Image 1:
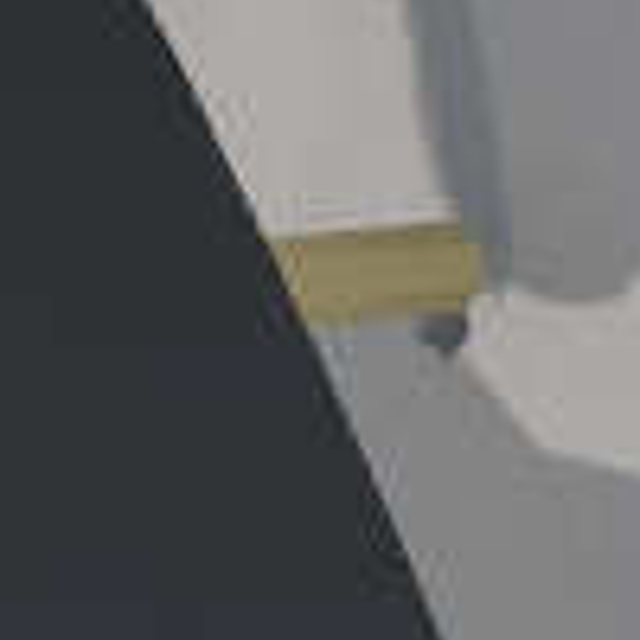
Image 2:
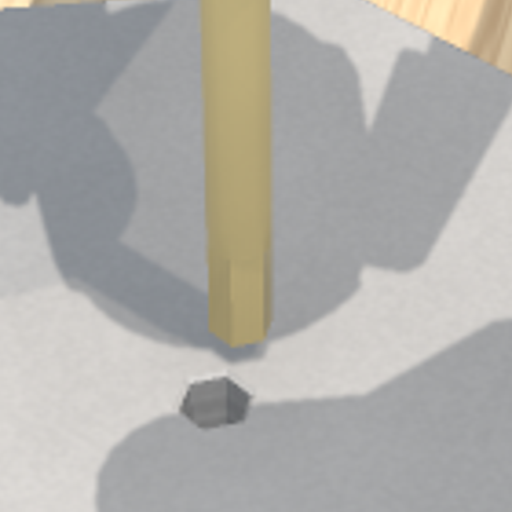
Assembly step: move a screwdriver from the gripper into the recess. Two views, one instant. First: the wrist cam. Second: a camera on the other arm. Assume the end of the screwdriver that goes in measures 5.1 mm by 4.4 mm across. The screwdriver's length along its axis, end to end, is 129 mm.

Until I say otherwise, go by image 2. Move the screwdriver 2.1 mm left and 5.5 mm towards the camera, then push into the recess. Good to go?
Yes. It's already straight, so go ahead.
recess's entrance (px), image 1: [437, 310]
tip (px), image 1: [462, 265]
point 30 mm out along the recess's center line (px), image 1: [25, 356]
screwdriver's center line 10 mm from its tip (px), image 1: [330, 278]
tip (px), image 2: [241, 326]
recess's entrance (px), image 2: [215, 399]
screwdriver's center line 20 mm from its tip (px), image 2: [237, 142]
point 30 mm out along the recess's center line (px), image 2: [207, 117]
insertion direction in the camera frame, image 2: [-0.10, 0.75, 0.66]
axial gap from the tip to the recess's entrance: 2.2 mm
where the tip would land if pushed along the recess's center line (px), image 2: [241, 346]
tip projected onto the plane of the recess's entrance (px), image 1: [490, 263]

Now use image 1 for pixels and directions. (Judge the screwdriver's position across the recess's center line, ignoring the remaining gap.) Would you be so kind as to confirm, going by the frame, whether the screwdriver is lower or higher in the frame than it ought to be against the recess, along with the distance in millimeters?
Higher, 2.4 mm

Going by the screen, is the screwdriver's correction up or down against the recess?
The correction is down on the screen.
